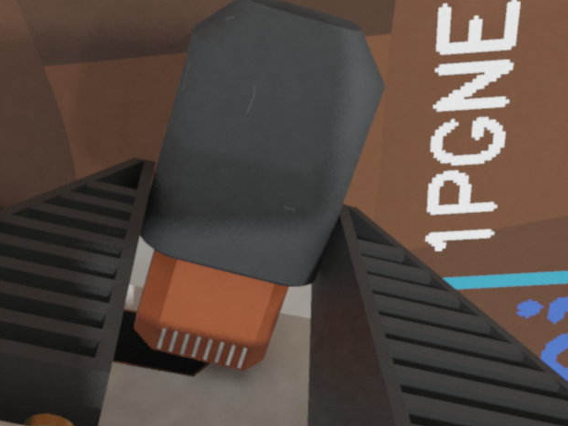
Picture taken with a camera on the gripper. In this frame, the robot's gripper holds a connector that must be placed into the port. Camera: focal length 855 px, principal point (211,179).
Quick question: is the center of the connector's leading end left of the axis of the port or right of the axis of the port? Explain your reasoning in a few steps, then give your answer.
Tip at (198,342), port at (148,340)
Gap along the axis ≈ 2.6 mm
Pushed straight in, it lands at (195,353)
Its miss has a component of 49.0 px right
Scale that way ≈ 6.54 px/mm
Offset = 49.0 / 6.54 = 7.5 mm
Final answer: Right
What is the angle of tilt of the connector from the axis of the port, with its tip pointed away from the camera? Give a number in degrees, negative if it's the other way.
-13
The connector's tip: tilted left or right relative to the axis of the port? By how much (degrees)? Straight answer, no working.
Left, 1 degree
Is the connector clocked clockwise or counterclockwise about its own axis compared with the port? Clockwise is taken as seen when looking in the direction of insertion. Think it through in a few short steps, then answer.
Across its tip, its midline runs from (134,326) to (262,357)
Matched to the port, that would run from (134,327) to (262,356)
So it's rolled about 2° clockwise
Final answer: Clockwise
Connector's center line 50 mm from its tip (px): (298,24)
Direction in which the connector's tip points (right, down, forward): [-0.27, 0.90, 0.35]
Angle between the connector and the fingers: 103 degrees
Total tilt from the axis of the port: 13 degrees
